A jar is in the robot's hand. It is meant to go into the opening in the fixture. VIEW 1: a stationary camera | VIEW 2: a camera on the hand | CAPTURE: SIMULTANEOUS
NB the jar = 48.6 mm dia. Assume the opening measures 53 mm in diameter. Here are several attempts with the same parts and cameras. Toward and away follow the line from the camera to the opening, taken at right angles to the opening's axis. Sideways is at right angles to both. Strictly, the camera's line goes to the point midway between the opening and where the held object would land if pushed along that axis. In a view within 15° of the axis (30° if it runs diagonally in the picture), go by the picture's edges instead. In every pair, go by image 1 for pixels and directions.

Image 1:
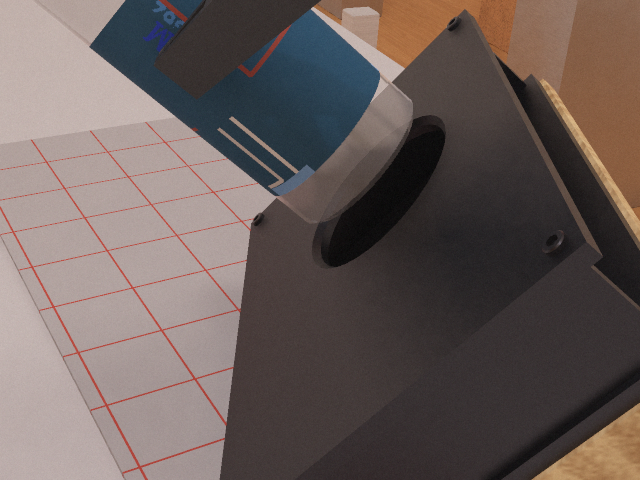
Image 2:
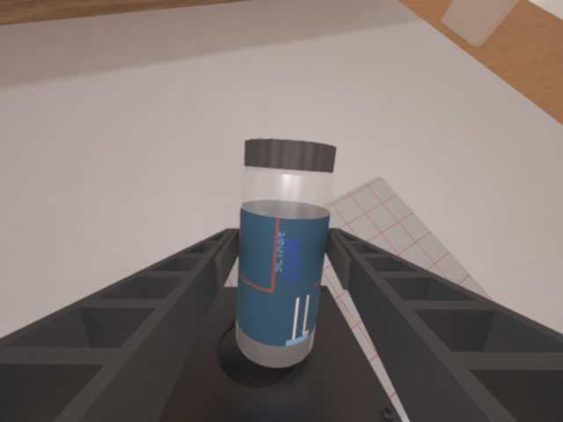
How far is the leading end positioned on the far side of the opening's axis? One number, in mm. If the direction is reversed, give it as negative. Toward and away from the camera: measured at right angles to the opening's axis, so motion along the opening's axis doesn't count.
8.5

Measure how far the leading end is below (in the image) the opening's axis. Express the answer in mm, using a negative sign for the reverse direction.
-3.3
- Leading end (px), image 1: (361, 163)
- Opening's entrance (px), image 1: (375, 190)
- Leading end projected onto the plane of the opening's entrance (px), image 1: (375, 175)

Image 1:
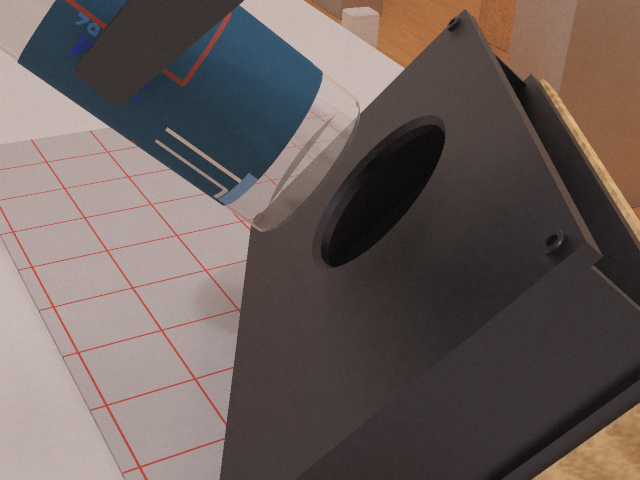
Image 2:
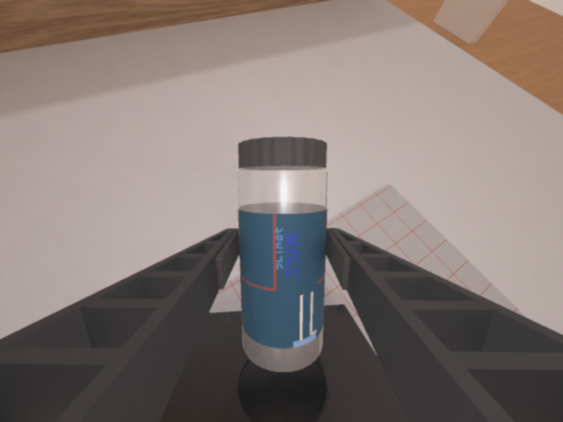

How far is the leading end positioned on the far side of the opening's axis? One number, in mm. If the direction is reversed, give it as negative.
3.4

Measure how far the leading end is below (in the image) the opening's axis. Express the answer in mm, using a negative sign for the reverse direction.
6.9
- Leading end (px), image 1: (311, 167)
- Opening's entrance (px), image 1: (375, 190)
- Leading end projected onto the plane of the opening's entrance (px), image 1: (357, 205)

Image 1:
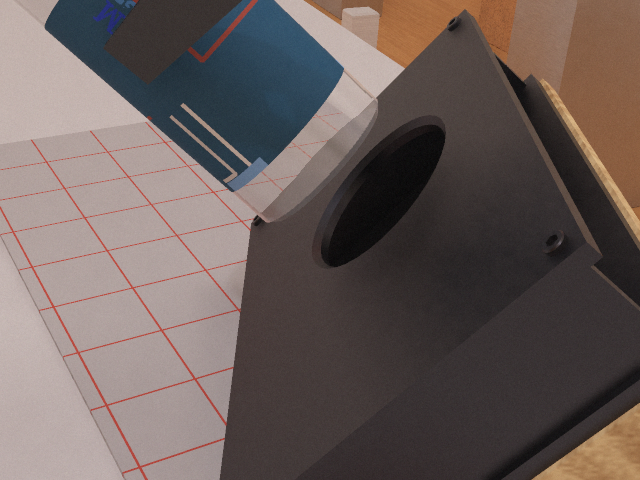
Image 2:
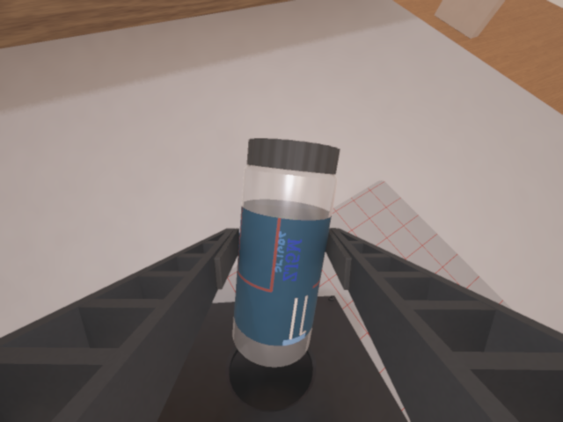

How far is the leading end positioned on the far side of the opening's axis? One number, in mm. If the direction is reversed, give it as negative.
1.8

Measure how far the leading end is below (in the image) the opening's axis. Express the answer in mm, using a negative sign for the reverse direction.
3.7
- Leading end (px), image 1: (324, 164)
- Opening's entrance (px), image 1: (375, 190)
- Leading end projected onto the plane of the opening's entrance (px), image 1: (366, 198)

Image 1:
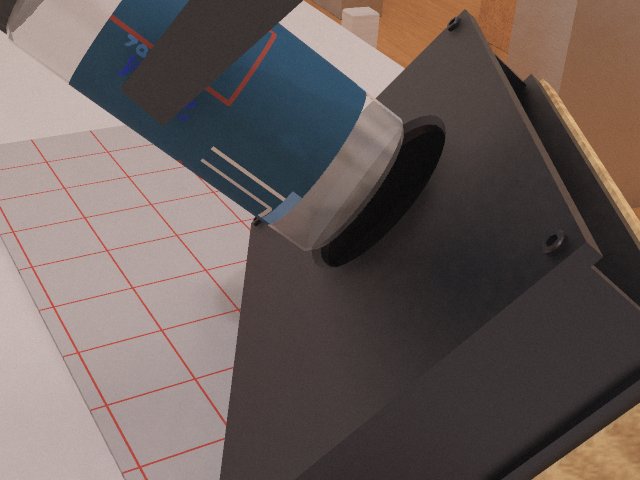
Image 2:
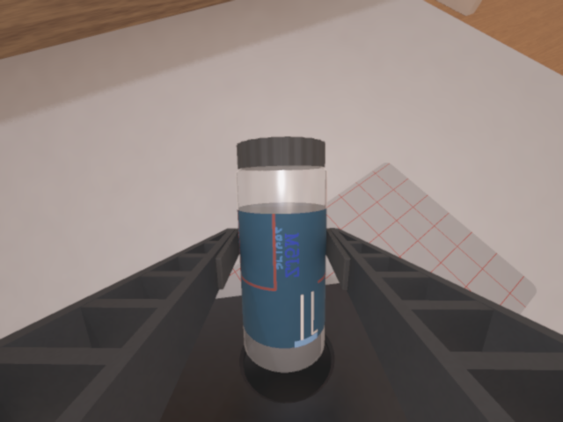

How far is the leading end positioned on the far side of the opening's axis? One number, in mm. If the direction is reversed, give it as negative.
0.4

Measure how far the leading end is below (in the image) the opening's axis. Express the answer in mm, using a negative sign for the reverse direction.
3.2
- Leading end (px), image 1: (354, 187)
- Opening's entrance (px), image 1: (375, 190)
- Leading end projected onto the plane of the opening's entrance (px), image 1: (368, 198)

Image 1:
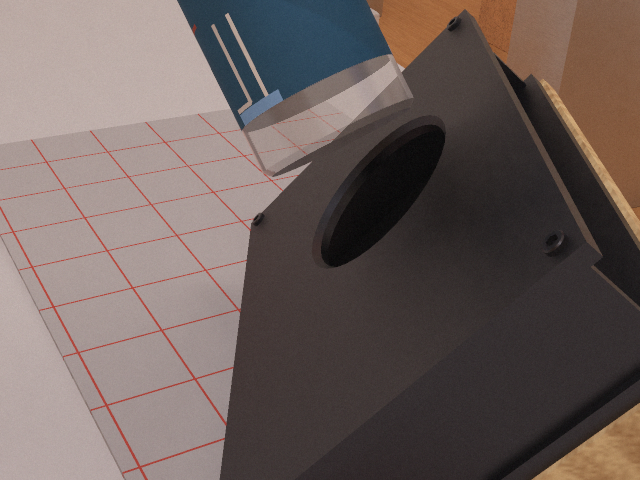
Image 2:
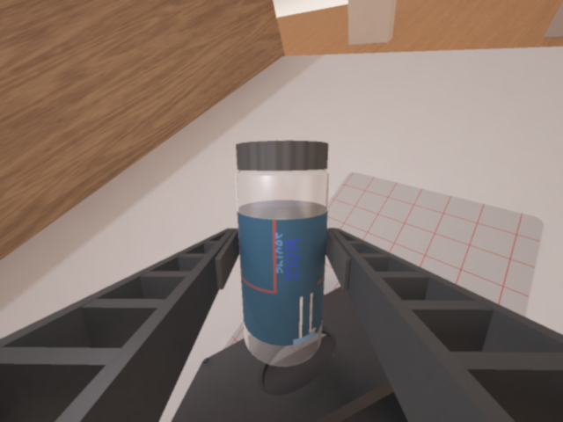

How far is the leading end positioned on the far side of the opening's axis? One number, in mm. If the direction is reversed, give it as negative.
-2.0

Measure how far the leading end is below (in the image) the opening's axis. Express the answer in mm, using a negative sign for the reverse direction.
-4.2
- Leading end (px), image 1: (341, 142)
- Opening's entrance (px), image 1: (375, 190)
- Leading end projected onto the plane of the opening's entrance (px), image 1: (386, 181)

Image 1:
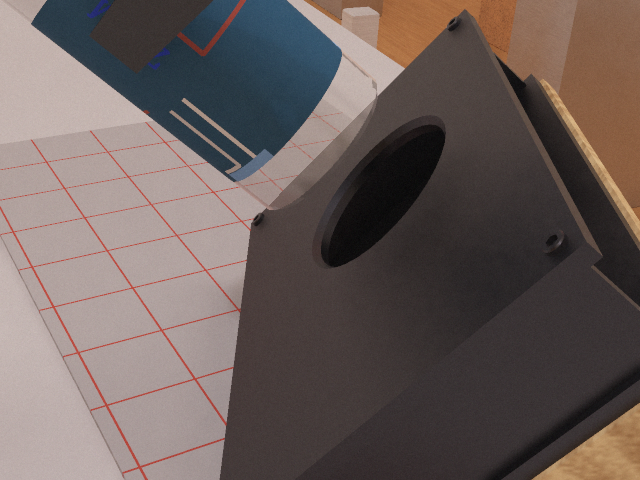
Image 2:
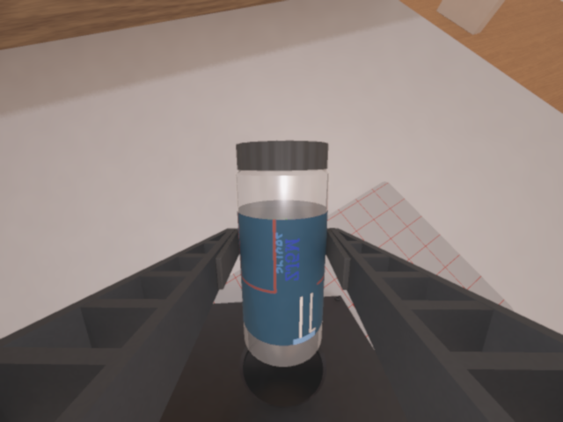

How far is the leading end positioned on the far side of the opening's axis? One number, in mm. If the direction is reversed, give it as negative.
0.0

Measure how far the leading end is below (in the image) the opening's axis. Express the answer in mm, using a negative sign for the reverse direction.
0.0
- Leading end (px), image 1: (323, 147)
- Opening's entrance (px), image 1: (375, 190)
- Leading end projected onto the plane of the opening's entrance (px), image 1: (375, 190)
